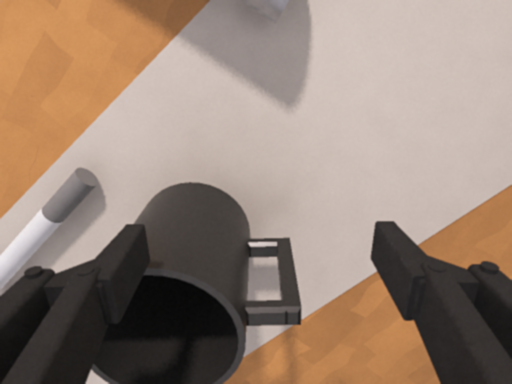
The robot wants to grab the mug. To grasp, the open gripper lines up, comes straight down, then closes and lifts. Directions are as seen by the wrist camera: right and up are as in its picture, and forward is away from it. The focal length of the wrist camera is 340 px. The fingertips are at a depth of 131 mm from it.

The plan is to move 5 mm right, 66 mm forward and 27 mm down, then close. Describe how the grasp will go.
It's held firmly, and lifts cleanly.

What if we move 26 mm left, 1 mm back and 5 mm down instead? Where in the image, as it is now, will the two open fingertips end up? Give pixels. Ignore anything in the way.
(78, 257) and (304, 255)

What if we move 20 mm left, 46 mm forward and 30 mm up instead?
(137, 171) and (303, 169)
